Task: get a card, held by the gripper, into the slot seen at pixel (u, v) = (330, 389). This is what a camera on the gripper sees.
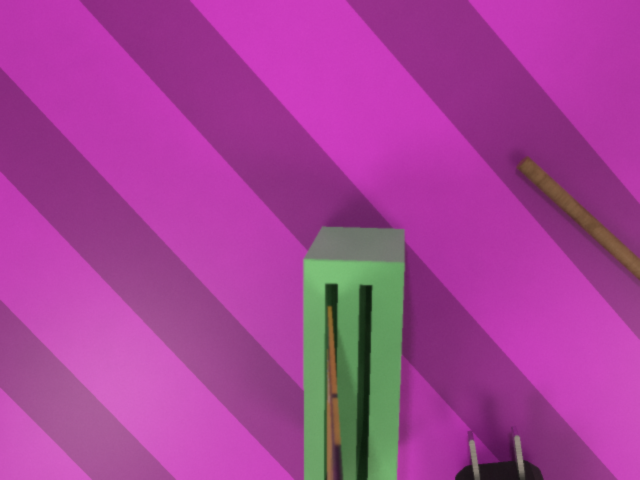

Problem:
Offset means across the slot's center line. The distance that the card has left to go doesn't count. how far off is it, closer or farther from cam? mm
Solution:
farther, 3.8 mm
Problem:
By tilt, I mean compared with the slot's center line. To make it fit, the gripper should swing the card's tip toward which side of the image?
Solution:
Right
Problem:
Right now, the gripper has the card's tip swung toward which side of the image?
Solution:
Left
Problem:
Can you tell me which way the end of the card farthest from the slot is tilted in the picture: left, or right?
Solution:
Right
